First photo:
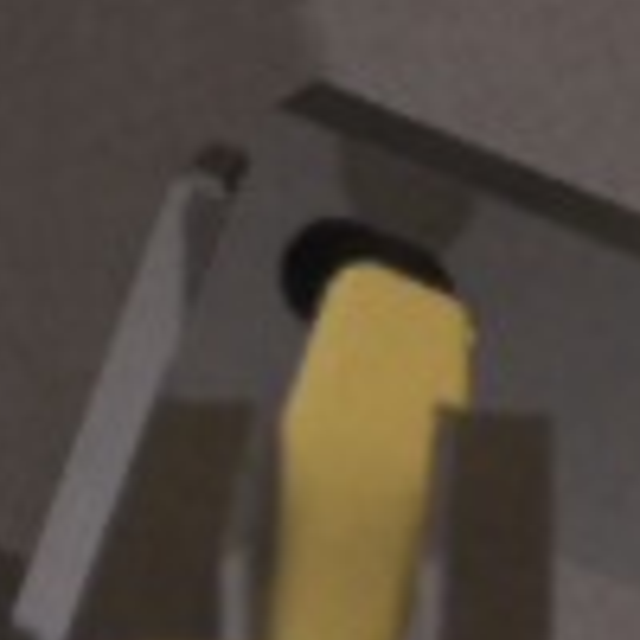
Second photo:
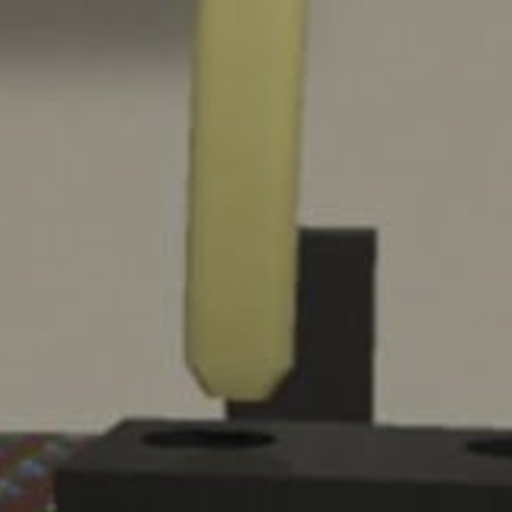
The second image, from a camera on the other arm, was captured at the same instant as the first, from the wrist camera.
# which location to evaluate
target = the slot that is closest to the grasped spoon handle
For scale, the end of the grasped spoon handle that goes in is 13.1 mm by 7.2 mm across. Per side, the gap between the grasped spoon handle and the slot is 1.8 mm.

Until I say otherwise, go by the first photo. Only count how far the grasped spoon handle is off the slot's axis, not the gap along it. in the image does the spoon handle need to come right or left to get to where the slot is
left

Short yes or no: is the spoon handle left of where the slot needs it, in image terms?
No

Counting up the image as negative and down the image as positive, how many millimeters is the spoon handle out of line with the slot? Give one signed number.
+1.1 mm

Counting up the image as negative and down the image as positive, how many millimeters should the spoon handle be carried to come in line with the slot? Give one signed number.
-1.1 mm

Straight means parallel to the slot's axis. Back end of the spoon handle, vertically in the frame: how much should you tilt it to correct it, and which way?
4°, up

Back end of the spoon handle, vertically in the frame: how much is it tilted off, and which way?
4°, down

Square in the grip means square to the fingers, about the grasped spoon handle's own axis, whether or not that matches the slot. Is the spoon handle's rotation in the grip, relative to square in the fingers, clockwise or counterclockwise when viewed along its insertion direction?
Clockwise

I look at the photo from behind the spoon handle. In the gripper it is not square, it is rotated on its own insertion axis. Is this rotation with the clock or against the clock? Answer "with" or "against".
with

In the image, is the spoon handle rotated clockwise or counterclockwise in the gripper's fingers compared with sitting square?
clockwise
